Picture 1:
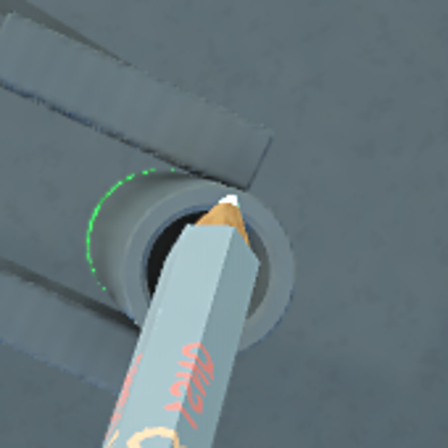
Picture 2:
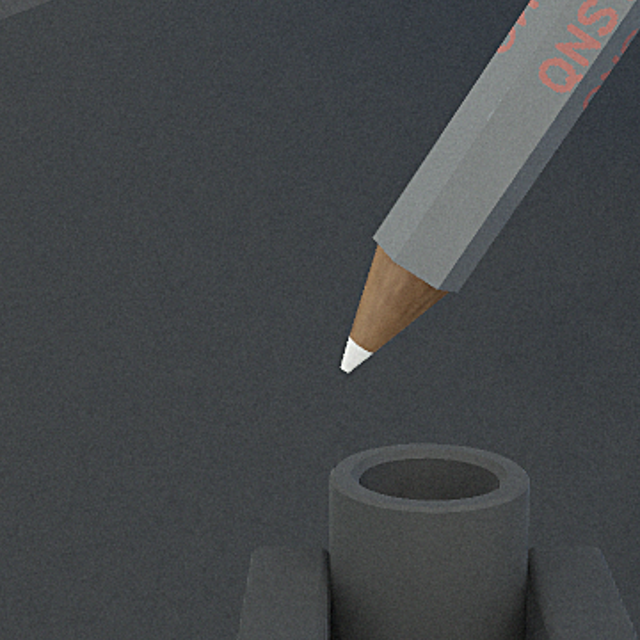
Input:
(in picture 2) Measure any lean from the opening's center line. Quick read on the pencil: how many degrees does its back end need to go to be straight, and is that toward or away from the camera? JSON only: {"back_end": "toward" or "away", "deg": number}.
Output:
{"back_end": "away", "deg": 4}
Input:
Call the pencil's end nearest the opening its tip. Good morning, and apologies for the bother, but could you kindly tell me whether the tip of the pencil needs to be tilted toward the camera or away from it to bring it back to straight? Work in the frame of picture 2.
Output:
Toward
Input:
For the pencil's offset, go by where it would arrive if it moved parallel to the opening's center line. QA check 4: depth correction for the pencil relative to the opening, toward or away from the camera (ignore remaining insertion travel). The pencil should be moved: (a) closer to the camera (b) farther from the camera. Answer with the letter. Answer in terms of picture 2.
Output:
b
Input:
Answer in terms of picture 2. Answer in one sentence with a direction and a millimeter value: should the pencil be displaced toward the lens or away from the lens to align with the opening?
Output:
It should be displaced 3.7 mm away from the lens.
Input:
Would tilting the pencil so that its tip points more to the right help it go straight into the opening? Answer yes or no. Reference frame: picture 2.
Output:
yes
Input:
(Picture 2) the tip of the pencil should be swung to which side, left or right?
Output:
right
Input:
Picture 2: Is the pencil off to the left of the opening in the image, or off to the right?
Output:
It's off to the left.
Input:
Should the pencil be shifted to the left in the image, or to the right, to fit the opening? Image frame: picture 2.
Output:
It should be shifted to the right.
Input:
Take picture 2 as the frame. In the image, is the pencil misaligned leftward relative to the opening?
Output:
Yes
